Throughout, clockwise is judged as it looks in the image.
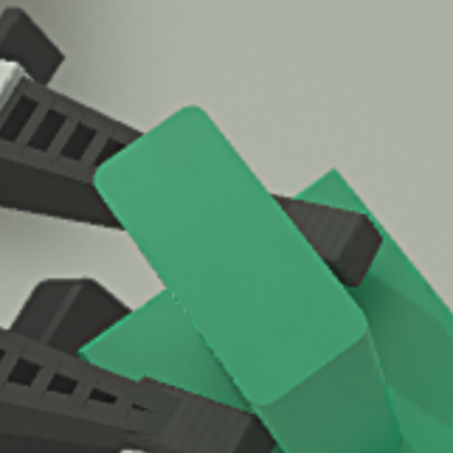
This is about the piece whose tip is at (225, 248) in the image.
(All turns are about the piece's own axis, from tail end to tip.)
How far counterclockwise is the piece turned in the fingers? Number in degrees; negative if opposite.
-28
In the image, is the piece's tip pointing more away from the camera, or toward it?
toward
